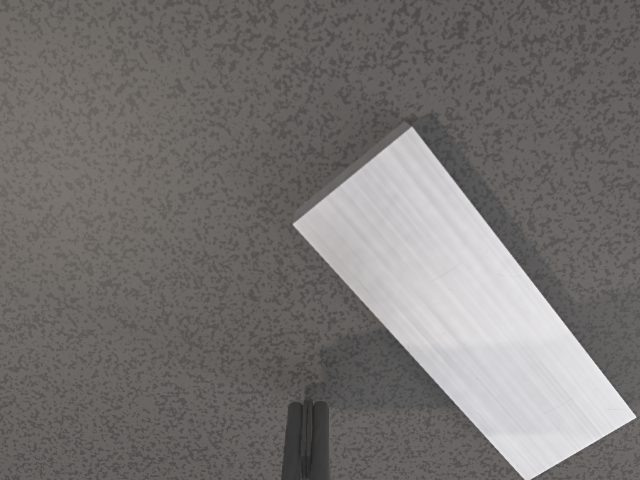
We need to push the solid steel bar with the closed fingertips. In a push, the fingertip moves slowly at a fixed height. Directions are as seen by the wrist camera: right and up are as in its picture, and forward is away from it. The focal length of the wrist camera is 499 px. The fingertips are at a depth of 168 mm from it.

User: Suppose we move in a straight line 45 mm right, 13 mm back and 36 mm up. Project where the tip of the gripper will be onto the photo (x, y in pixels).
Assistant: (453, 309)

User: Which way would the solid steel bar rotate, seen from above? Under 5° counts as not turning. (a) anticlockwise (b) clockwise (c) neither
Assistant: b
